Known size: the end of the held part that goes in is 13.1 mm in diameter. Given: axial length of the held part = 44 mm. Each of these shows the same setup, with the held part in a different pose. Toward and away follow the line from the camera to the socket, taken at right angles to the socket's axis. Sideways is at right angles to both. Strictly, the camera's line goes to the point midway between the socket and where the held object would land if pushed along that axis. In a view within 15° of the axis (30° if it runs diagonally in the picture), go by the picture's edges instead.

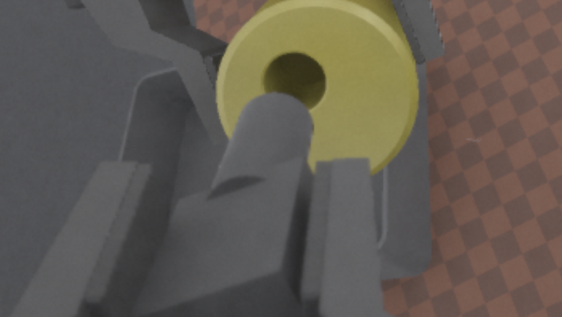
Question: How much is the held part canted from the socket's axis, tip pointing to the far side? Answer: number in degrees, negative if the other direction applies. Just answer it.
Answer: -10
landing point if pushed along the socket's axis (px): [297, 77]

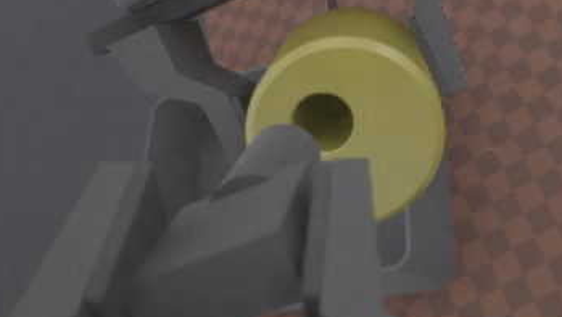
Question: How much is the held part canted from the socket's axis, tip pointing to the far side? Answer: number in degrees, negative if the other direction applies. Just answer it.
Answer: 2
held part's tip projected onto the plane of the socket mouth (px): [304, 105]

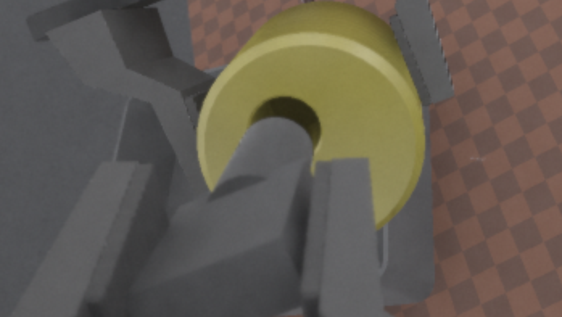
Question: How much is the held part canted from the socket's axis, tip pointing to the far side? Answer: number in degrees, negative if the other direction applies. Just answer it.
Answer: 0
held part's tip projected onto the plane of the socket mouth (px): [285, 131]

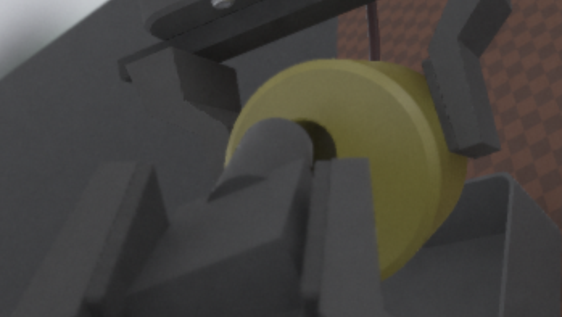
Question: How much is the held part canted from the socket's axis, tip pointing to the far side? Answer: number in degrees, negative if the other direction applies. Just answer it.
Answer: 10
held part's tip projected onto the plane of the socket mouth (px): [303, 144]
